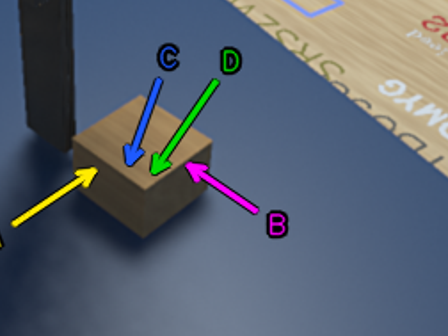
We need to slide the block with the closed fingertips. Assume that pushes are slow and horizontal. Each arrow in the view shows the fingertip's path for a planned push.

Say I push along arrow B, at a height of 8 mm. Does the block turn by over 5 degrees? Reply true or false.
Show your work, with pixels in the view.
The push goes from (255, 210) to (189, 165).
In the view, it goes mostly left.
The center of mass is at (141, 163). Projected to the push's height, it's at (141, 171).
The push's line passes above the center of mass.
Pushing left, above the center of mass, turns it counterclockwise.
Answer: true
